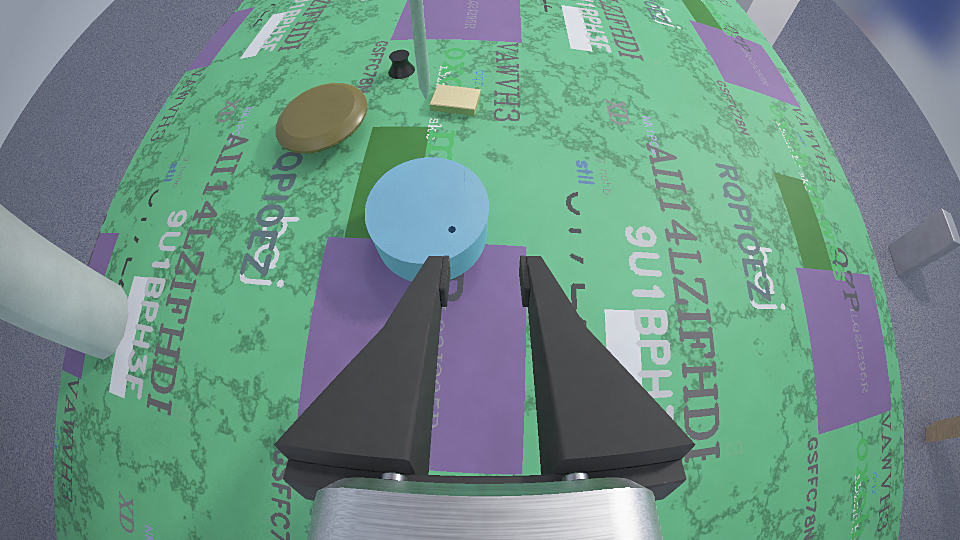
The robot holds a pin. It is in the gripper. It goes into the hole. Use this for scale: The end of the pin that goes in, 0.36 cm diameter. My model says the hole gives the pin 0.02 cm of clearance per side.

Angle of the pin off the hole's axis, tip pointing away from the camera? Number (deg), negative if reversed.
0

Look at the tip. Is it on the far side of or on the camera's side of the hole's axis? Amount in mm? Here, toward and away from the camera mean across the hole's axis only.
2 mm to the far side

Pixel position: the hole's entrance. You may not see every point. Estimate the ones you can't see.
(451, 229)

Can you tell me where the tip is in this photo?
(426, 98)

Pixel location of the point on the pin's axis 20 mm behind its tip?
(420, 48)

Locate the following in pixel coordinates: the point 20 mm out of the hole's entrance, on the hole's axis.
(450, 208)

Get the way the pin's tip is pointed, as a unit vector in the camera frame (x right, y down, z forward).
[-0.03, 0.38, 0.92]

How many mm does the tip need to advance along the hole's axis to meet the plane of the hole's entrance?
85 mm

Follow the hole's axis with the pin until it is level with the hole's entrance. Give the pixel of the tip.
(441, 226)

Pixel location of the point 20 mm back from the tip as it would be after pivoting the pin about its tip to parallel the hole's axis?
(420, 48)
